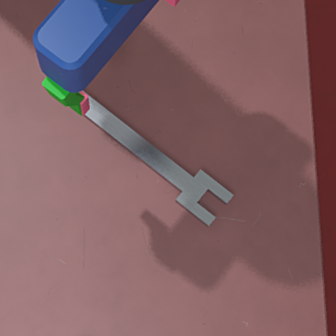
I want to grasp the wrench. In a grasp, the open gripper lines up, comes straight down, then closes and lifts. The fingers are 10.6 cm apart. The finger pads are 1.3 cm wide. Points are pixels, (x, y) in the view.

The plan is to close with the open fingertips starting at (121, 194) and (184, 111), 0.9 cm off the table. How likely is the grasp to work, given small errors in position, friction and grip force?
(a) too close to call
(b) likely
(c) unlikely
a
